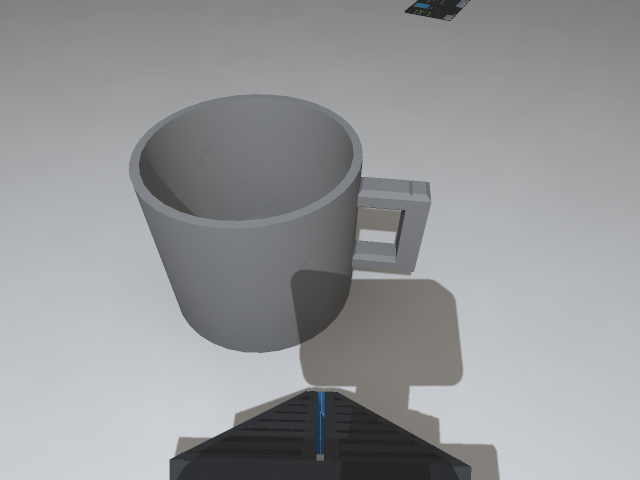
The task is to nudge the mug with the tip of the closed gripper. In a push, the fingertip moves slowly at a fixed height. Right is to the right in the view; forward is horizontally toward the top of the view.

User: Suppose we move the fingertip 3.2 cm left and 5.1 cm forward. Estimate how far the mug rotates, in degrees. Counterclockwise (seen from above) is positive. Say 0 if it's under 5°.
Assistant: -20
